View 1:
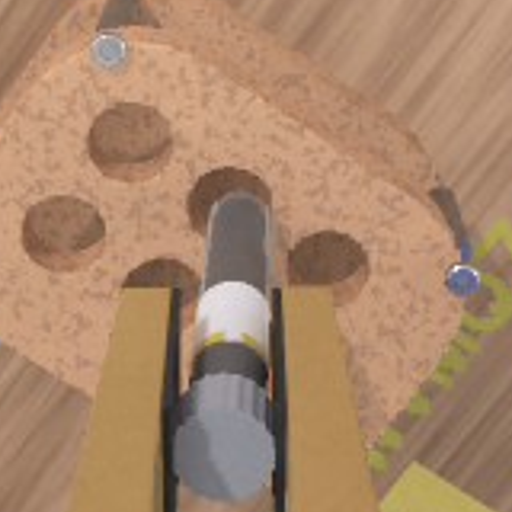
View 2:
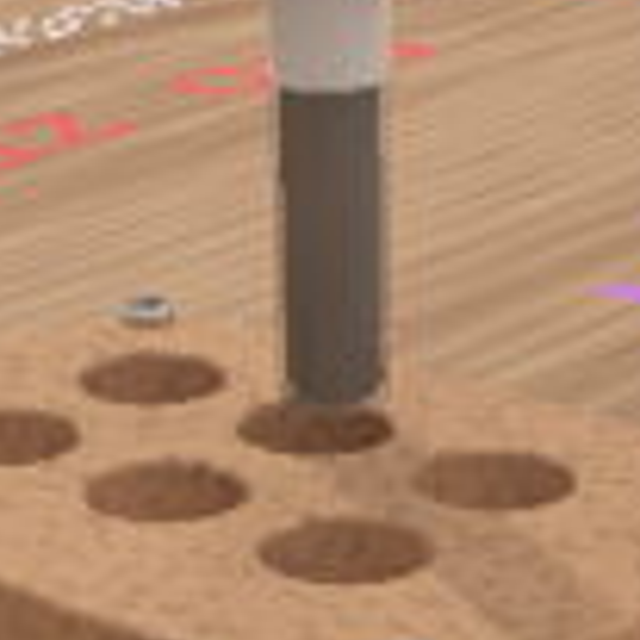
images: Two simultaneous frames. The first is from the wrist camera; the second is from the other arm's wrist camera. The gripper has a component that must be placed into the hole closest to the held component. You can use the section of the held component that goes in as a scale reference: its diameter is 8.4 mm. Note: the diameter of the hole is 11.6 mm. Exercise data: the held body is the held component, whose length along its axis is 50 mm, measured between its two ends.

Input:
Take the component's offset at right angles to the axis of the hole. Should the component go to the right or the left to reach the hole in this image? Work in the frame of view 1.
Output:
The left
